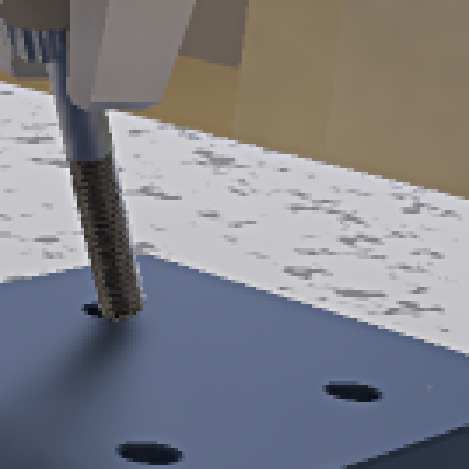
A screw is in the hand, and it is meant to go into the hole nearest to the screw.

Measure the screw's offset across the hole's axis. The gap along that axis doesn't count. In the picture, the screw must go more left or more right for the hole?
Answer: More left

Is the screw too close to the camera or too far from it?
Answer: Too close

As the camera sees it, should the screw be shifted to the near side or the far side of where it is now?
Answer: the far side

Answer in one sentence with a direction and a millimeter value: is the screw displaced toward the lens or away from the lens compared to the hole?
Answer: It is displaced 1.7 mm toward the lens.

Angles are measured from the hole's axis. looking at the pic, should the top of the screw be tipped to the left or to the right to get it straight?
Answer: right

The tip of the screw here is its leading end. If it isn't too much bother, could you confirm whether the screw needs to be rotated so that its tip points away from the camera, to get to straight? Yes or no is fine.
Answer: No
